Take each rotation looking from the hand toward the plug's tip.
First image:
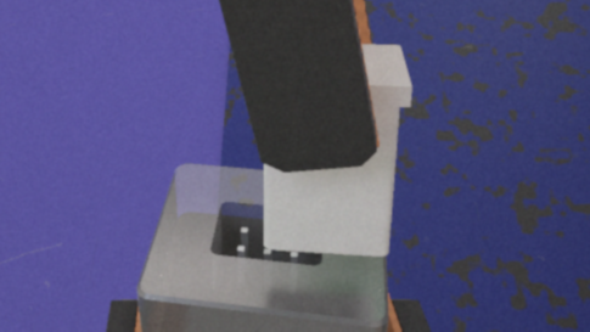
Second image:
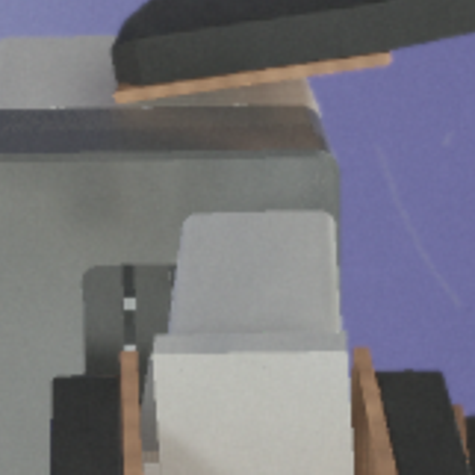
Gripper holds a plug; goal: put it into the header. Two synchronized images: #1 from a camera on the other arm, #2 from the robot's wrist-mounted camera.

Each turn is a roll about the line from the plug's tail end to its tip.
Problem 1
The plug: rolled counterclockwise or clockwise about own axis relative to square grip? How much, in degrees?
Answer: 3° counterclockwise
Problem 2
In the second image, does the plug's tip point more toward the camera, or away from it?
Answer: Away
